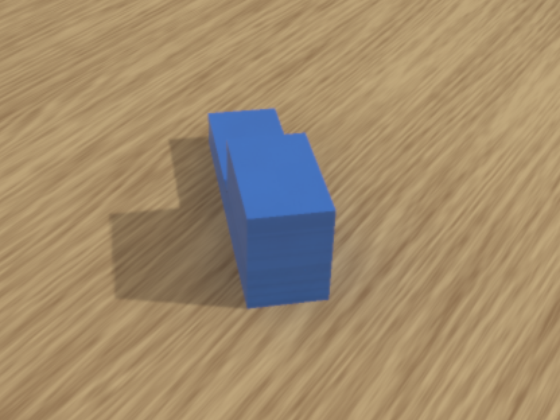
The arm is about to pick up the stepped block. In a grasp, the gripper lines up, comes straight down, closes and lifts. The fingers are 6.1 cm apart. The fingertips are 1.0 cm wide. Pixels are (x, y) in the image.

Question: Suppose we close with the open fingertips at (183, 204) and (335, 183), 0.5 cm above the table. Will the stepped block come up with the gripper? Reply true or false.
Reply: true
